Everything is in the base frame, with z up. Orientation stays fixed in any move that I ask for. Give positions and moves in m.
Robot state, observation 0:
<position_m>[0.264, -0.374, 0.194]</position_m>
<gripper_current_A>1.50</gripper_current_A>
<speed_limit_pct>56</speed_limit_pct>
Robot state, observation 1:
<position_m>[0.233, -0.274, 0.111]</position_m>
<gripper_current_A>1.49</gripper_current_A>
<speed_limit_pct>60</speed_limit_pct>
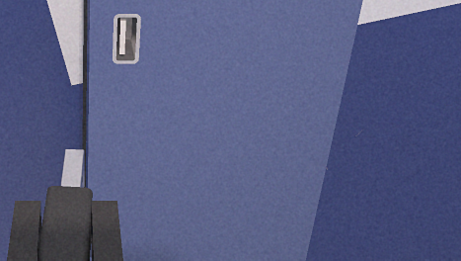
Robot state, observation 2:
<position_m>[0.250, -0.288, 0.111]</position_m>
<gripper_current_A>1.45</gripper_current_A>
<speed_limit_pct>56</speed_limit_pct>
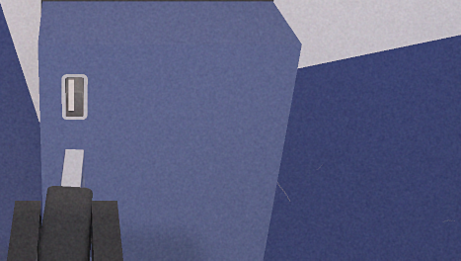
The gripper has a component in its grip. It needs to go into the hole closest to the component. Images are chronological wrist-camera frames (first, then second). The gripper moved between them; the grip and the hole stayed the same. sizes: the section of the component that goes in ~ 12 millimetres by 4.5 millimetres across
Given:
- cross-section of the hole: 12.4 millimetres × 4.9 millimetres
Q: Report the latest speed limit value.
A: 56%

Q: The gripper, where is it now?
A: [0.250, -0.288, 0.111]

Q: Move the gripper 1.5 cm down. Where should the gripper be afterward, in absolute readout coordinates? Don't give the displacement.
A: [0.250, -0.288, 0.096]

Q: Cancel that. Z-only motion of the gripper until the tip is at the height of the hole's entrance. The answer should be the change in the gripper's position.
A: [0.000, 0.000, -0.024]
